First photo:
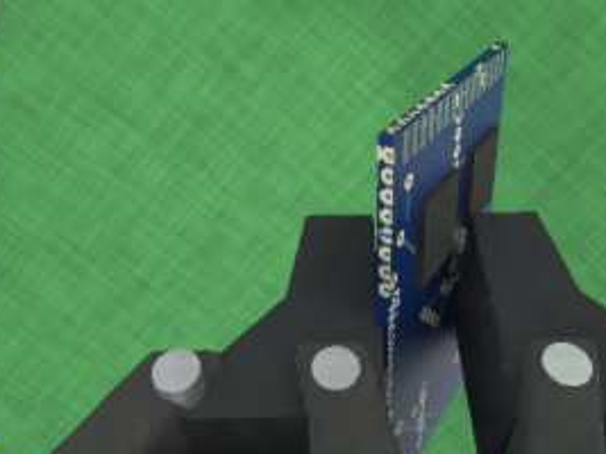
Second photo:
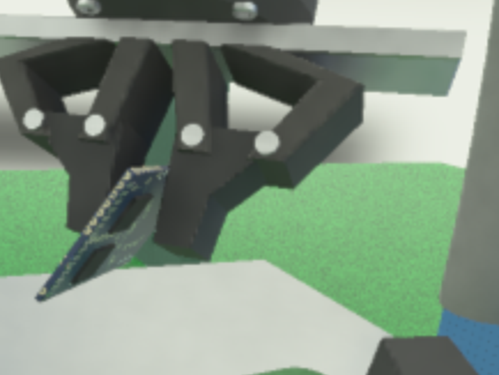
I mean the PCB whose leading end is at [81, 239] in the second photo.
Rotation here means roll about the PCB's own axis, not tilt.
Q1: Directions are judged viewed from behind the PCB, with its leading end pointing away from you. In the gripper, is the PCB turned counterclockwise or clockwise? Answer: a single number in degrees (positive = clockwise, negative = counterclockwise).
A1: -31.5
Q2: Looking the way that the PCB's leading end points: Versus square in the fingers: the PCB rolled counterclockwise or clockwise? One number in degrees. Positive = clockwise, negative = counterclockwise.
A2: -31.5
